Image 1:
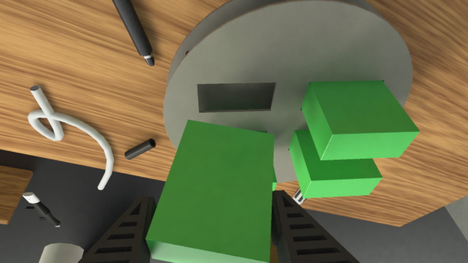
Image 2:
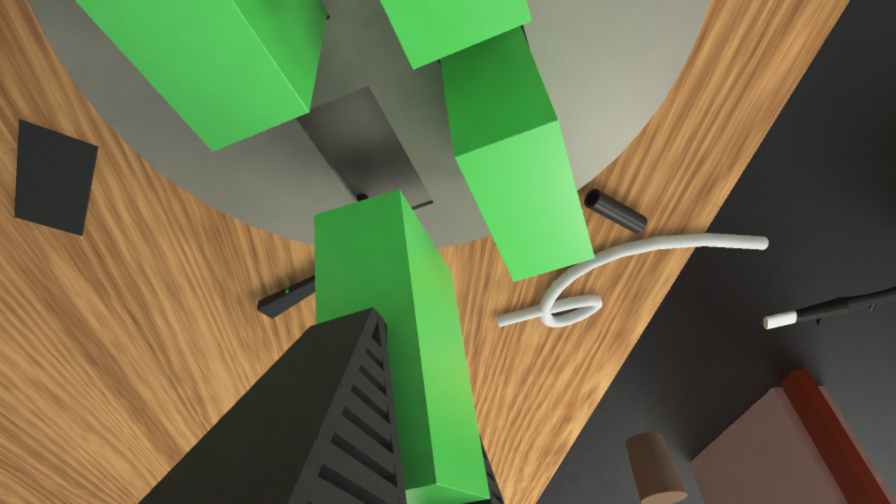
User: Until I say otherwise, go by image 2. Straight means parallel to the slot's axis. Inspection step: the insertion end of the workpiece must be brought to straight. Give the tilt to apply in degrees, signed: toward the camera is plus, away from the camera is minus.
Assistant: -11°

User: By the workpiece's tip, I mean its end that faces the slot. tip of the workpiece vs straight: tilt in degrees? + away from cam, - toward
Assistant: -11°

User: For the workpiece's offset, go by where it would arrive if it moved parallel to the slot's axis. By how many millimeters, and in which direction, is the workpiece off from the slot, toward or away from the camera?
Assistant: 4.3 mm away from the camera

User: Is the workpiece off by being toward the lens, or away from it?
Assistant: Away from the lens, 4.3 mm.

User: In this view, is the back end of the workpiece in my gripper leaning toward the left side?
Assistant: No

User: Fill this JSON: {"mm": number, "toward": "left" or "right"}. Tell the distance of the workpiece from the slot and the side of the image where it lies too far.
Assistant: {"mm": 6.5, "toward": "right"}

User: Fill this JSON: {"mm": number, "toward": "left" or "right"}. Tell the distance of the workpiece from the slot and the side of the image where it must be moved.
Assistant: {"mm": 6.5, "toward": "left"}

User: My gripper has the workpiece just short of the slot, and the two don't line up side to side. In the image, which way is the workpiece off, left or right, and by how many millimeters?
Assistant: Right, 6.5 mm

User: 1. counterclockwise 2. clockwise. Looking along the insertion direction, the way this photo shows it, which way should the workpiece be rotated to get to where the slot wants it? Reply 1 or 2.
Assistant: 1

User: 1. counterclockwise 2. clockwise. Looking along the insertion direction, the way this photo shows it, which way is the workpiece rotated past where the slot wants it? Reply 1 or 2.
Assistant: 2

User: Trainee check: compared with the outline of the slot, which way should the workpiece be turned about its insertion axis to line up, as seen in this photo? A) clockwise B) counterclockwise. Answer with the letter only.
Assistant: B

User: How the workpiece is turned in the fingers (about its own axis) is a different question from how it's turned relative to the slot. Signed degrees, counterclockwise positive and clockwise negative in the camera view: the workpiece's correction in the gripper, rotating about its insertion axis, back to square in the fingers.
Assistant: 4°
